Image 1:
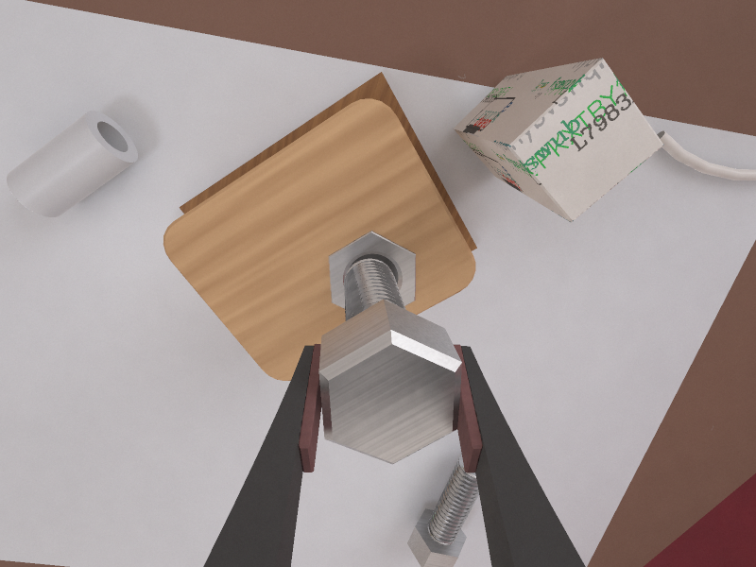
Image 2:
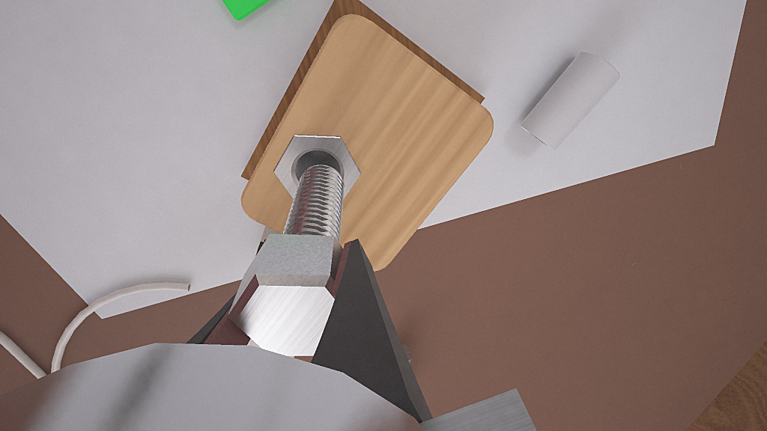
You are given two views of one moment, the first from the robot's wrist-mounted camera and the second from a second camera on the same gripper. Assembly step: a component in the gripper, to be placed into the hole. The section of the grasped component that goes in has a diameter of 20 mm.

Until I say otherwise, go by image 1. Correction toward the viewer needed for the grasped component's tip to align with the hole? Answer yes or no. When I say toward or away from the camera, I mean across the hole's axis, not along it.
No

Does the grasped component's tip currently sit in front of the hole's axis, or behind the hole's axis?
In front

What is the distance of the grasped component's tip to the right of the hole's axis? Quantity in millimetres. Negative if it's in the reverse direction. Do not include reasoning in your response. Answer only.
-1.3

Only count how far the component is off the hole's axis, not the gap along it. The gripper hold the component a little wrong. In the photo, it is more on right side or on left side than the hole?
Left side

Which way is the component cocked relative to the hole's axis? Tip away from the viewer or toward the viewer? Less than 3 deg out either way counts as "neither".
neither

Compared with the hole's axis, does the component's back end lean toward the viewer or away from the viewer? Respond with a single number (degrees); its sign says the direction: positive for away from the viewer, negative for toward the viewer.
-2

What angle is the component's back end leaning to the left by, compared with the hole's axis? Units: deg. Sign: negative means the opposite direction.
-4

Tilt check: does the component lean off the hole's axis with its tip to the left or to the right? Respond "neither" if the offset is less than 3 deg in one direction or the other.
Left
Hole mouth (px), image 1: (372, 279)
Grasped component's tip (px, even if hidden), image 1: (369, 281)
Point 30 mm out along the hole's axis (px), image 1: (372, 312)
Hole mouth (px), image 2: (317, 173)
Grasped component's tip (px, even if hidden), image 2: (322, 183)
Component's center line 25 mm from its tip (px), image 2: (316, 214)
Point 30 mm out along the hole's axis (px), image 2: (313, 203)
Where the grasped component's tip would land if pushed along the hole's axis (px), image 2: (323, 176)
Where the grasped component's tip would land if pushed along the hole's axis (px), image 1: (369, 273)
